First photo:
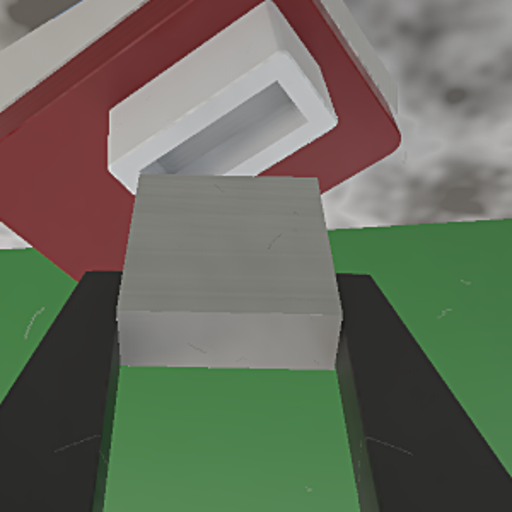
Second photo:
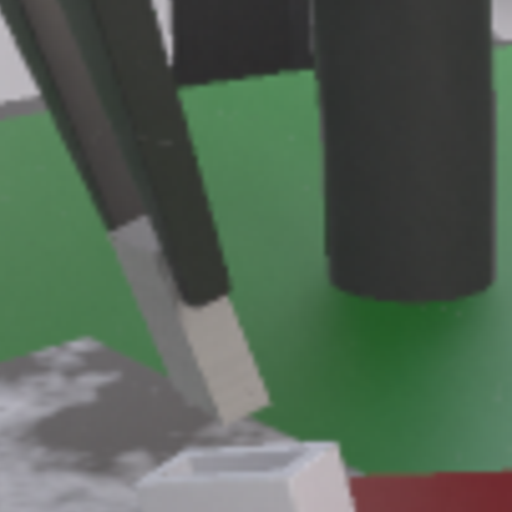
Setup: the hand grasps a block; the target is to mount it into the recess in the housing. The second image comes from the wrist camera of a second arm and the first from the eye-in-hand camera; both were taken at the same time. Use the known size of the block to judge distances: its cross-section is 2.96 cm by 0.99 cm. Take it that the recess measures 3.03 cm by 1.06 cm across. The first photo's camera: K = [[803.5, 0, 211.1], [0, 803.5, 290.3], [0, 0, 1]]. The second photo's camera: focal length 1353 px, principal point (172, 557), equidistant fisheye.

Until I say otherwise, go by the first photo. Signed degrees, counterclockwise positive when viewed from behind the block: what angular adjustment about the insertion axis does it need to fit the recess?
+37
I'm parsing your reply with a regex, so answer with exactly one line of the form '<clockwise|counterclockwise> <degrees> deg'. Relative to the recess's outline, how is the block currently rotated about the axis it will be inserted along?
clockwise 37 deg
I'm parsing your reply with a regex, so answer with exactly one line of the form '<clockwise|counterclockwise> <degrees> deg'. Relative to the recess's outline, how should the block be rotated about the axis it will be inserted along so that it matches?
counterclockwise 37 deg
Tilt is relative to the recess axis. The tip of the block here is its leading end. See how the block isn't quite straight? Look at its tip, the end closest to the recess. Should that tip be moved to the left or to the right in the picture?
Left
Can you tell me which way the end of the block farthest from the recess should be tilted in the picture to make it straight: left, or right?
Right
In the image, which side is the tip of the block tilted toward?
Right
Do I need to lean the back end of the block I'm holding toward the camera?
No.
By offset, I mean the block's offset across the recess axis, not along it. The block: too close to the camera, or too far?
Too far
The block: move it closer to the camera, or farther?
Closer
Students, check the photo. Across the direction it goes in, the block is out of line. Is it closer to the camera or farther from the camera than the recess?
Farther
